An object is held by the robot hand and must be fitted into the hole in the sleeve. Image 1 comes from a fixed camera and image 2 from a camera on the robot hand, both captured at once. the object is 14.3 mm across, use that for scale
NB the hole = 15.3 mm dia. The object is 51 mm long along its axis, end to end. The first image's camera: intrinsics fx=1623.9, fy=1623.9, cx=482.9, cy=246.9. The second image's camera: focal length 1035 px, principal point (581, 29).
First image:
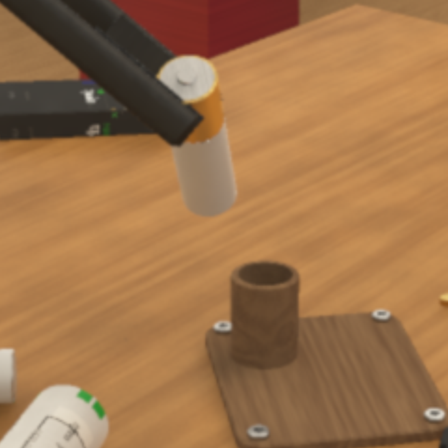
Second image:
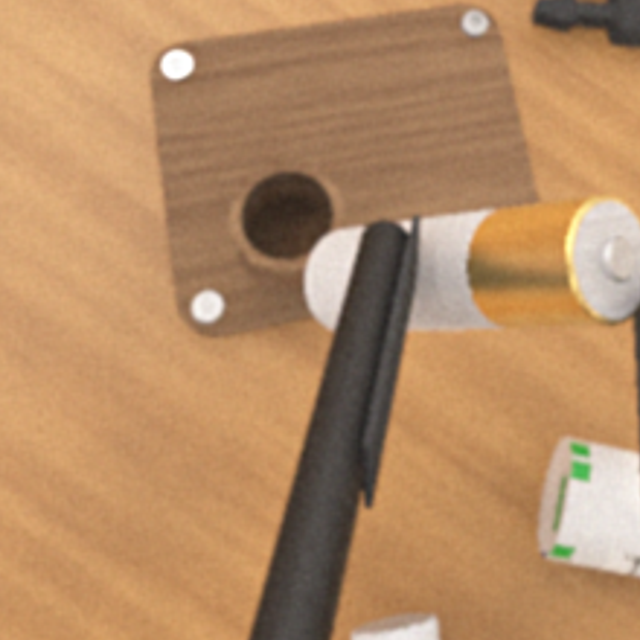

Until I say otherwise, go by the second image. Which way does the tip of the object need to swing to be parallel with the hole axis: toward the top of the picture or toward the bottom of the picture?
down
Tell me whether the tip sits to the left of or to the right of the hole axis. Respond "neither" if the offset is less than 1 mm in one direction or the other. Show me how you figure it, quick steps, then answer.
Tip at (346, 280), hole at (287, 215)
Gap along the axis ≈ 27.2 mm
Pushed straight in, it lands at (340, 302)
Its miss has a component of 60.6 px right
Scale that way ≈ 6.13 px/mm
Offset = 60.6 / 6.13 = 9.9 mm
Answer: right
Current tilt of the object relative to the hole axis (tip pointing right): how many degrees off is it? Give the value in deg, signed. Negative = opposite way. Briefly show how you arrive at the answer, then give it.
Tip at (346, 280)
50 mm back along its center line: (613, 259)
If it were straight, that would be at (365, 211)
The difference has a component of 261.7 px right
At about 9.37 px/mm, that's 261.7 / 9.37 = 27.9 mm
Its top leans asin(27.9 / 50) = 34° that way, so its tip points left
Answer: -34
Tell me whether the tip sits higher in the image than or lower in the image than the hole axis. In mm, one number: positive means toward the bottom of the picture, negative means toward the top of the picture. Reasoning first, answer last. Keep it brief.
Tip at (346, 280), hole at (287, 215)
Gap along the axis ≈ 27.2 mm
Pushed straight in, it lands at (340, 302)
Its miss has a component of 85.6 px toward the bottom of the picture
Scale that way ≈ 6.05 px/mm
Offset = 85.6 / 6.05 = 14.1 mm
Answer: 14.1
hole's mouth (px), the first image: (265, 274)
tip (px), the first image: (209, 194)
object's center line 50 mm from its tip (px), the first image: (187, 78)
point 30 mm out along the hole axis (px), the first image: (266, 173)
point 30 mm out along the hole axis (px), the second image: (284, 174)
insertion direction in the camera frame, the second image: [-0.24, 0.36, 0.90]
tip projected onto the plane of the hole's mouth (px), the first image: (210, 287)
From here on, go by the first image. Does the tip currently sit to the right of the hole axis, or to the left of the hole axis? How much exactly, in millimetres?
left, 14.9 mm
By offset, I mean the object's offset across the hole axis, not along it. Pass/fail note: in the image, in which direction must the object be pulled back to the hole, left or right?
Right
